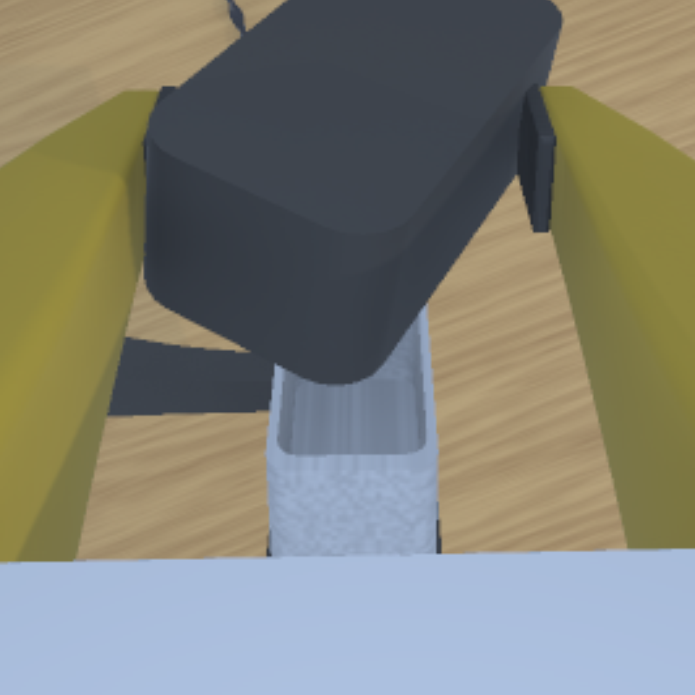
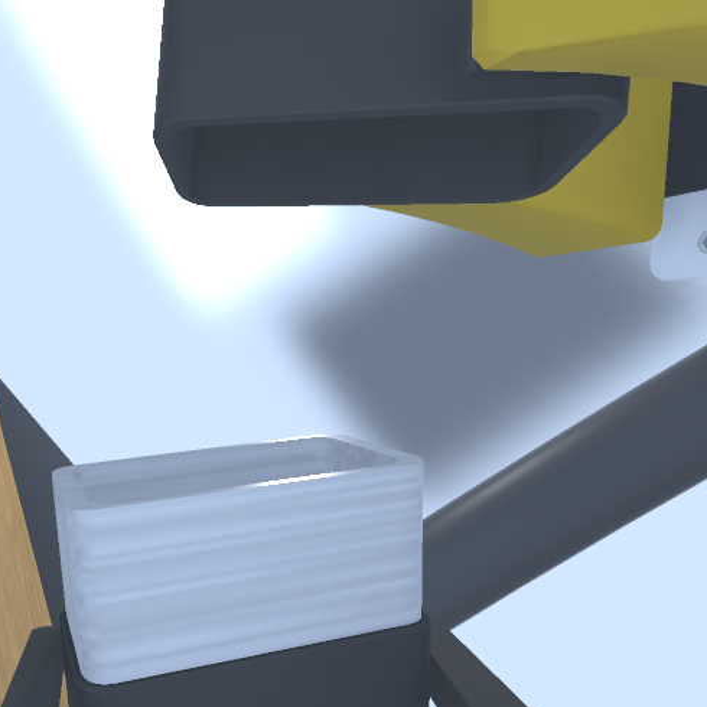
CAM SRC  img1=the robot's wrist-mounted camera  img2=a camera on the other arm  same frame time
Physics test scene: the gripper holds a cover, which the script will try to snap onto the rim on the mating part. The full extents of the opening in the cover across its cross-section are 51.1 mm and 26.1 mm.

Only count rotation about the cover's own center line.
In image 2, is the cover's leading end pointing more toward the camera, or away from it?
toward
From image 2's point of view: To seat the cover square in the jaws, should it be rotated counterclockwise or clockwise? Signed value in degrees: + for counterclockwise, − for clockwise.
-29
